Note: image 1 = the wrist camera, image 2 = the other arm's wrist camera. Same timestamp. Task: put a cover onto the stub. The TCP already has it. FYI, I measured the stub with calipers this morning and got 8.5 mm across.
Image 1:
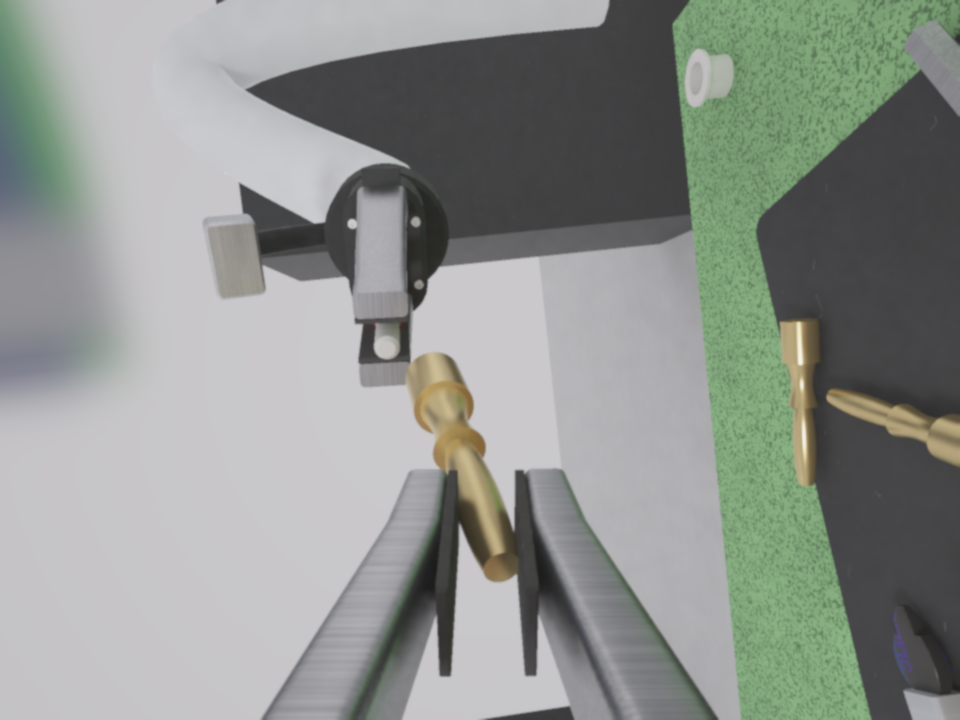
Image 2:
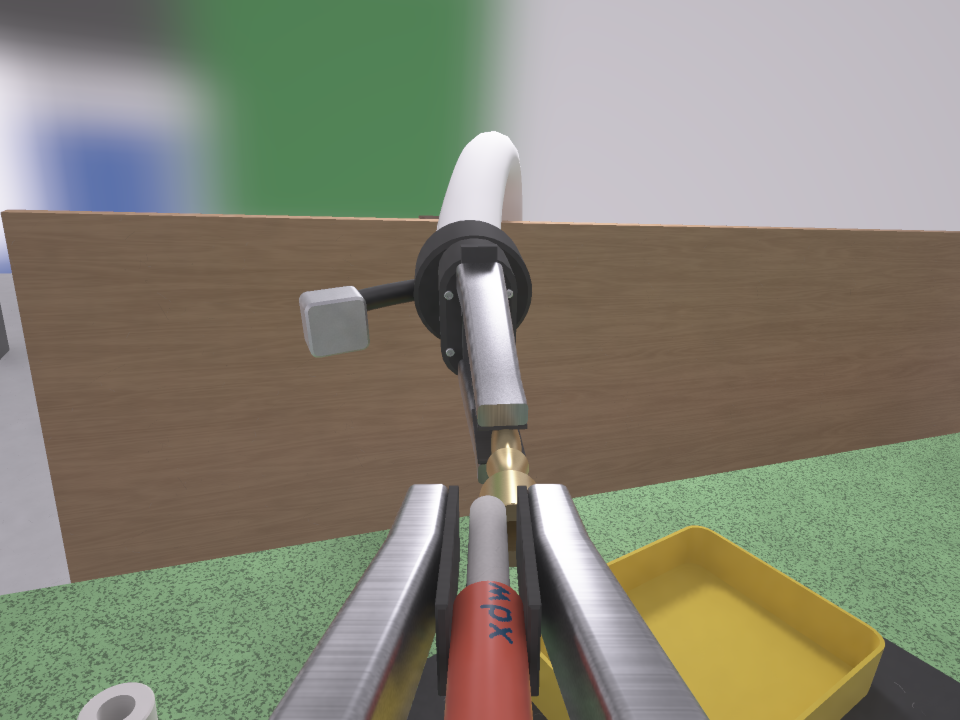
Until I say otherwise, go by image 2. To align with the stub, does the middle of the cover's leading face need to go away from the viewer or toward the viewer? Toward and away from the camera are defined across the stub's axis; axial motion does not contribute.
Toward
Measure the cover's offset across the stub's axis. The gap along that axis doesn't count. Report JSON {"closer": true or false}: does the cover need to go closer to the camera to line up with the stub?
{"closer": true}
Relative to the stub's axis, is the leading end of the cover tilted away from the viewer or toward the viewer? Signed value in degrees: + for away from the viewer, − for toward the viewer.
-5.4
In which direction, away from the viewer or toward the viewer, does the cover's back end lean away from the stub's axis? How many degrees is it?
Away, 5.4 deg
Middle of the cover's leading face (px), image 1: (432, 377)
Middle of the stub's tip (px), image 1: (387, 349)
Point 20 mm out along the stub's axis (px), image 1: (386, 374)
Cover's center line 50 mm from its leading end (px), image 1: (462, 459)
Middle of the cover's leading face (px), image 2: (512, 536)
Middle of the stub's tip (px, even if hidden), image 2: (487, 508)
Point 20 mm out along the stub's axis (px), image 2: (487, 468)
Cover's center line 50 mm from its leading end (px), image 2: (507, 463)
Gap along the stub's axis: 10 mm
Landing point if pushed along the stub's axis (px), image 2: (514, 561)
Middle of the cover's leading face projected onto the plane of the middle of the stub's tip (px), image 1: (431, 364)
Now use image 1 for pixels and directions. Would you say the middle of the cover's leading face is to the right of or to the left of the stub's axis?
Right
